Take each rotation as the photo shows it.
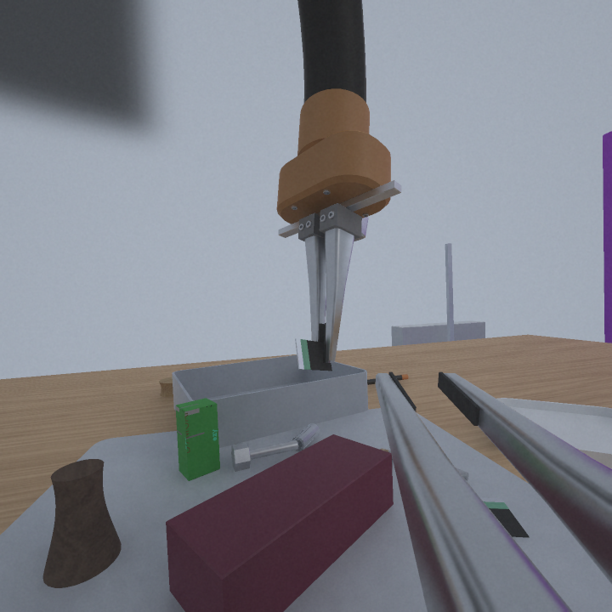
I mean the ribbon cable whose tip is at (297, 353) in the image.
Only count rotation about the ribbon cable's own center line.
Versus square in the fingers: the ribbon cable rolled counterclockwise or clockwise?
counterclockwise
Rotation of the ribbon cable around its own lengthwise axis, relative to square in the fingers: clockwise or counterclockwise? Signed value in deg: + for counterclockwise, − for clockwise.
+16
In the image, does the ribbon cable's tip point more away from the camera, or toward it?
toward
